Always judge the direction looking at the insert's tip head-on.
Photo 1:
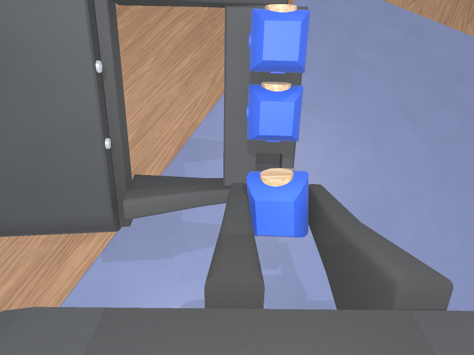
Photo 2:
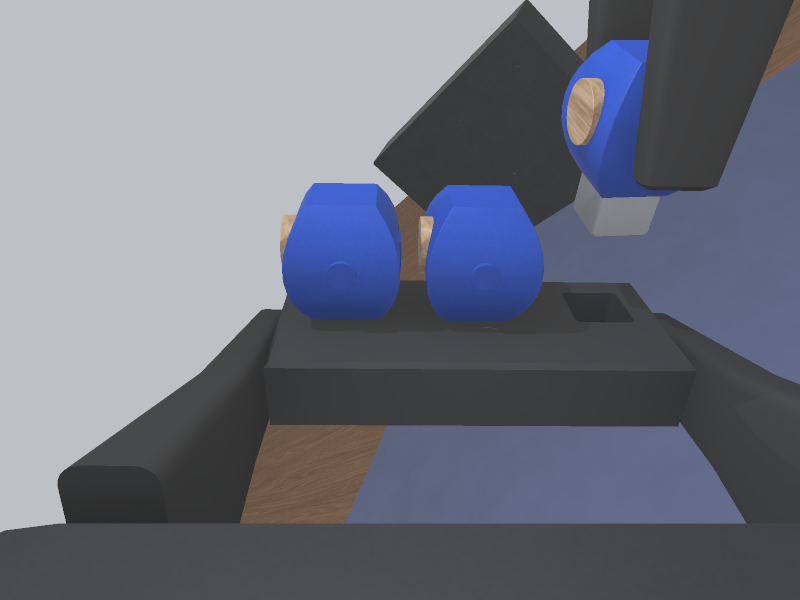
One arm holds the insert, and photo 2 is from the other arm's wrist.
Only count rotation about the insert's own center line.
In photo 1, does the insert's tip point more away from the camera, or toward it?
away

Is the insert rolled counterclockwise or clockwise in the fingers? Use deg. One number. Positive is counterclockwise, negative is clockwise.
-6

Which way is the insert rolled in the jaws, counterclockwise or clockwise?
clockwise
